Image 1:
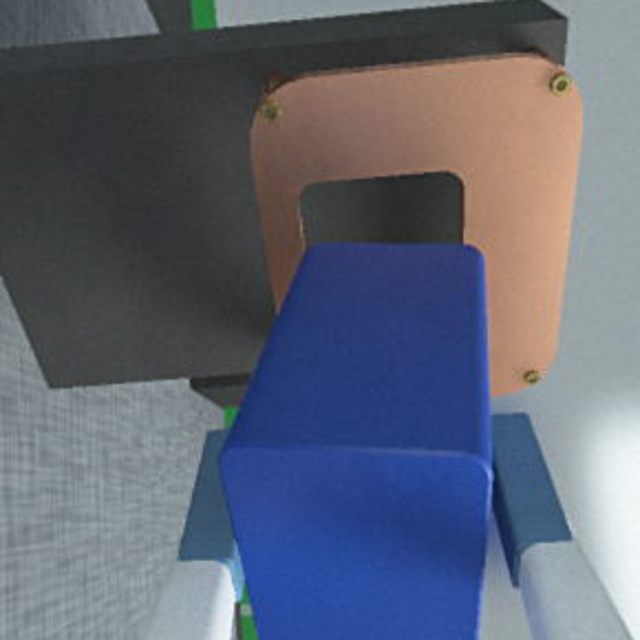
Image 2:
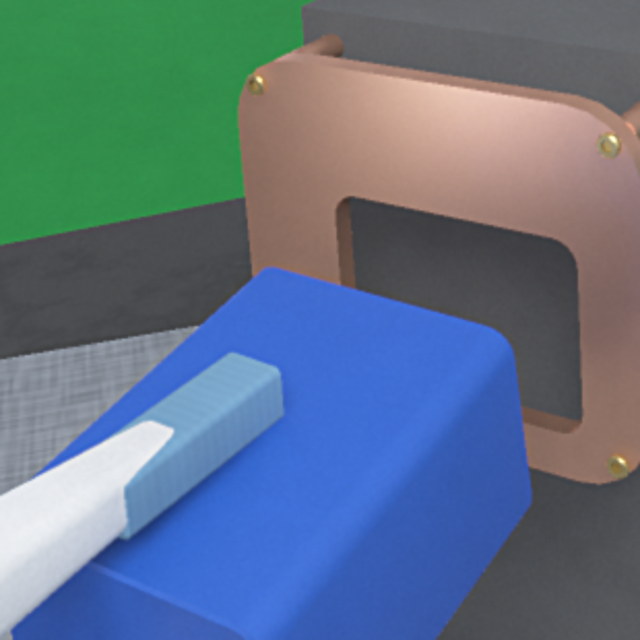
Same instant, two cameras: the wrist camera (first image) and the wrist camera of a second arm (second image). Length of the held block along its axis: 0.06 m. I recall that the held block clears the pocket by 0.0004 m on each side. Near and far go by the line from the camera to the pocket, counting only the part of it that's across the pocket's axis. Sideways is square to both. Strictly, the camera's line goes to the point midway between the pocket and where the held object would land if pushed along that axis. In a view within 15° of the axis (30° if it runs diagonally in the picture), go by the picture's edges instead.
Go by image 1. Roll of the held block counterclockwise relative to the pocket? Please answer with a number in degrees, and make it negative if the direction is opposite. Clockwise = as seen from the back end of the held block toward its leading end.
-1.3
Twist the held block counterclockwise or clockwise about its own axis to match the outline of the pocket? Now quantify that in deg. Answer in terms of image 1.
counterclockwise, 1.3 deg
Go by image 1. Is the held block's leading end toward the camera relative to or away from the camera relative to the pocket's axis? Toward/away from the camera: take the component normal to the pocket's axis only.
away
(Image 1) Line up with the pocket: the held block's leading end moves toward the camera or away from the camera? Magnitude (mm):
toward, 3.5 mm
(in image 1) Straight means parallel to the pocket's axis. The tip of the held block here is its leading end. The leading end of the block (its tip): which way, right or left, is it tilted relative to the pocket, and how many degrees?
Right, 9.1°
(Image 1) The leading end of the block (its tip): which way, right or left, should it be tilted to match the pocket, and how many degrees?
Left, 9.1°
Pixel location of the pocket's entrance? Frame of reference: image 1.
(385, 280)
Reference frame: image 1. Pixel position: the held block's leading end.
(393, 350)
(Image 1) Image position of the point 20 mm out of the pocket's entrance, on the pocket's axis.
(391, 325)
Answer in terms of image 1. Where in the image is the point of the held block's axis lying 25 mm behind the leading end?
(382, 425)
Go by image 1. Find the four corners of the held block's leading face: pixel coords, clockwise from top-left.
(302, 244), (483, 244), (471, 440), (322, 433)
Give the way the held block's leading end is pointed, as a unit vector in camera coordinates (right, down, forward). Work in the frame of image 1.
[0.13, -0.62, 0.78]
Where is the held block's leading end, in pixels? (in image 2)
(393, 385)
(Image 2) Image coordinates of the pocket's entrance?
(455, 312)
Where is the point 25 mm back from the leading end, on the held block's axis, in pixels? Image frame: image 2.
(298, 492)
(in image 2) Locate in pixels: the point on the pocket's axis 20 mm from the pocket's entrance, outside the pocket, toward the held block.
(389, 367)
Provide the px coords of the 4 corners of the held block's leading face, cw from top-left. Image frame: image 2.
(259, 263), (510, 333), (533, 512), (293, 430)
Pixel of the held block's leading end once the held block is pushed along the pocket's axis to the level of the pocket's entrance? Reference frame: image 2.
(472, 316)
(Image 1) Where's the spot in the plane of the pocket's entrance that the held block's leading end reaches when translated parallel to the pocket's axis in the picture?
(386, 294)
